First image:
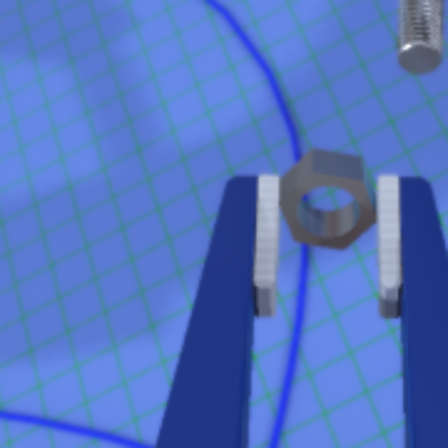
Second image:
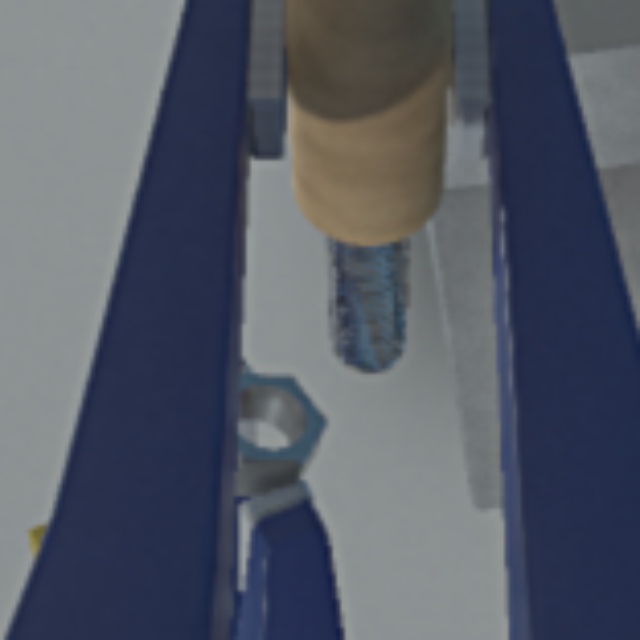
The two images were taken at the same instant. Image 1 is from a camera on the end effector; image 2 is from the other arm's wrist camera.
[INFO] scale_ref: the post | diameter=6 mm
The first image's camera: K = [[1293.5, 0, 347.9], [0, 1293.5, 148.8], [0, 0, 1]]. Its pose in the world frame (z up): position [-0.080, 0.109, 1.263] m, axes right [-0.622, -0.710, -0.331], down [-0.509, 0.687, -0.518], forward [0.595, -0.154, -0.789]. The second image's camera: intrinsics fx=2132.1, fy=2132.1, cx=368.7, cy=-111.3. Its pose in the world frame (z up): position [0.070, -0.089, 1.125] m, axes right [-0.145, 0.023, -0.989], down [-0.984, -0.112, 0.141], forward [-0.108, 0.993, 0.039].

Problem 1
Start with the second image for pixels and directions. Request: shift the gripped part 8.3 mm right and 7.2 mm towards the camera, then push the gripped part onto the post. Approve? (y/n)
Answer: No. Swing the gripped part's back end 14 degrees right and 10 degrees away from the camera, pivoting on its leading end. Then make that move, and slide it straight on.
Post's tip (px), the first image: [419, 60]
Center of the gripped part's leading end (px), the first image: [328, 185]
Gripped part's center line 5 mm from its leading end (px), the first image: [328, 211]
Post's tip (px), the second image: [367, 342]
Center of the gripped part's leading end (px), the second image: [268, 416]
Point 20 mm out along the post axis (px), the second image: [366, 462]
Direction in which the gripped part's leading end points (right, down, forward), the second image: [0.25, -0.77, -0.59]
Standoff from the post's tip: 25.0 mm
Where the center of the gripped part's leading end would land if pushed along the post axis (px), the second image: [257, 264]
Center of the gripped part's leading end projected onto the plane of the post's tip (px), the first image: [342, 27]
